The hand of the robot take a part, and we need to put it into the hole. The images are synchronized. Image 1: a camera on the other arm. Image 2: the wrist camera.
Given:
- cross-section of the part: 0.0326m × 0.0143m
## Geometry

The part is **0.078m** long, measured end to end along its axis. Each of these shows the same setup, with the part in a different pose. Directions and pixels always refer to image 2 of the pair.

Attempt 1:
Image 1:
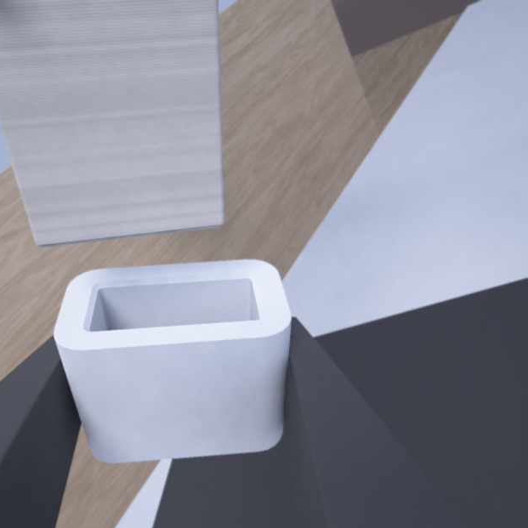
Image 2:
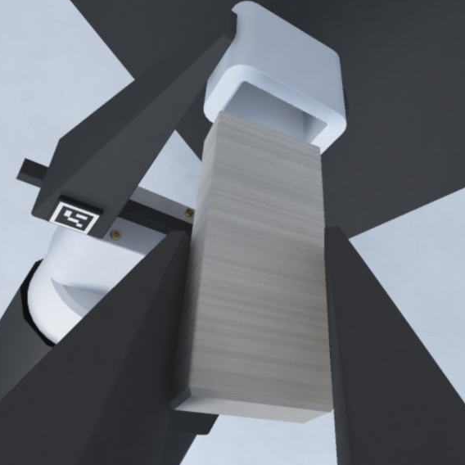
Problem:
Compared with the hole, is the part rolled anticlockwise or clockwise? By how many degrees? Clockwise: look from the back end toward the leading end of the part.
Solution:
Anticlockwise, 6 deg

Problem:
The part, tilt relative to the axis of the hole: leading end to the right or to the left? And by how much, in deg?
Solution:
0 deg

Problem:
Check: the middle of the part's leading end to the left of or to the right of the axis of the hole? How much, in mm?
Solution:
Left, 4 mm
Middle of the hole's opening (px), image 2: (276, 119)
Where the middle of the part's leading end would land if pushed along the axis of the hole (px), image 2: (264, 105)

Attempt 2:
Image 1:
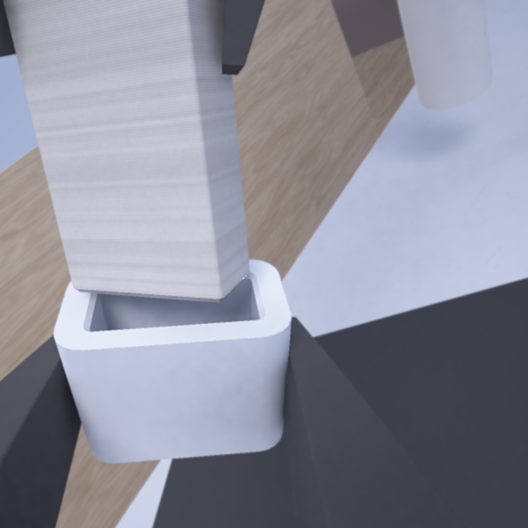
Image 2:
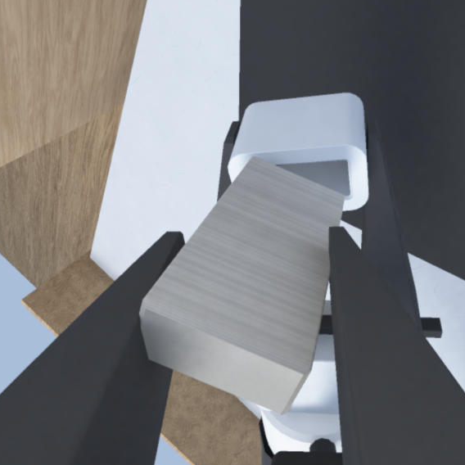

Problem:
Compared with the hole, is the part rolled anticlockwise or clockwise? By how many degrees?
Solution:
Clockwise, 28 deg

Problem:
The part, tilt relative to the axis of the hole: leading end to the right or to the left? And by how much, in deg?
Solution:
Right, 7 deg

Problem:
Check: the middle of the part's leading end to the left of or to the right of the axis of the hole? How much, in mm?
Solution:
Left, 2 mm
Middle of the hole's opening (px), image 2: (299, 183)
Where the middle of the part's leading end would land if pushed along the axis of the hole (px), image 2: (292, 185)

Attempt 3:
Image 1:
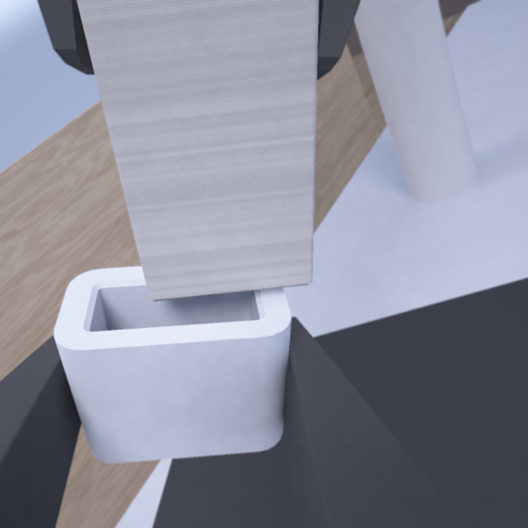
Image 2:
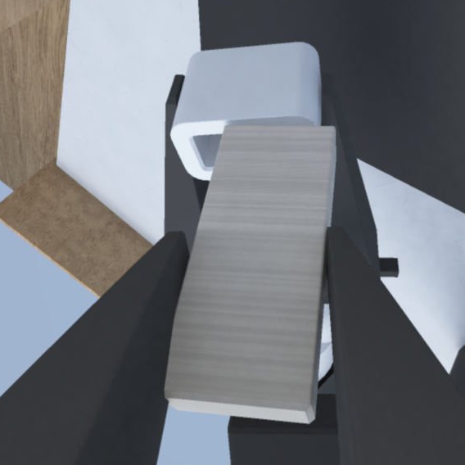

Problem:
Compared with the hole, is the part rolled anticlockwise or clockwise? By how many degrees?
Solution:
Clockwise, 2 deg

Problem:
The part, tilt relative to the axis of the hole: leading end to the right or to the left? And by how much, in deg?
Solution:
Right, 4 deg

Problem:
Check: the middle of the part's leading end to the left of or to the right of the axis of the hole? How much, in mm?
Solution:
Right, 10 mm
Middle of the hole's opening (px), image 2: (248, 151)
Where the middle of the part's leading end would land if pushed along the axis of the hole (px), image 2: (282, 137)
